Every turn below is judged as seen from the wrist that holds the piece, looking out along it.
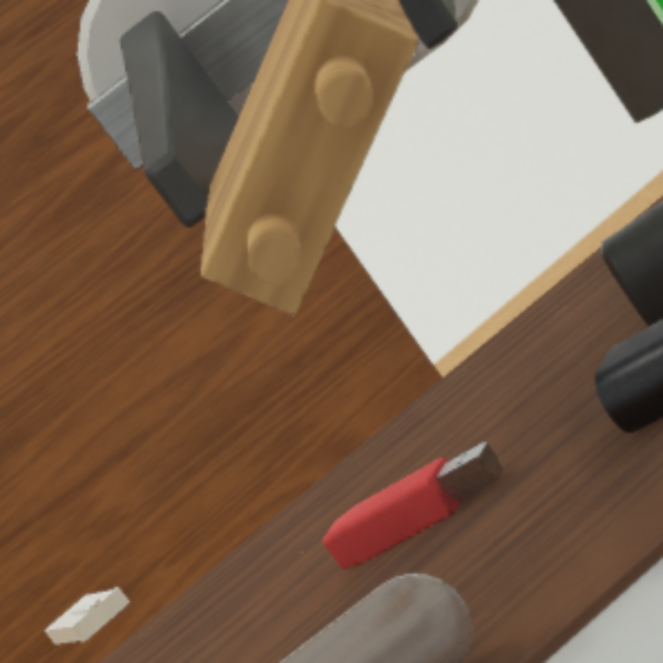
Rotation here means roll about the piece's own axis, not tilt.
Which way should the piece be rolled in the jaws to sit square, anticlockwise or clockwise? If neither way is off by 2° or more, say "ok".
anticlockwise
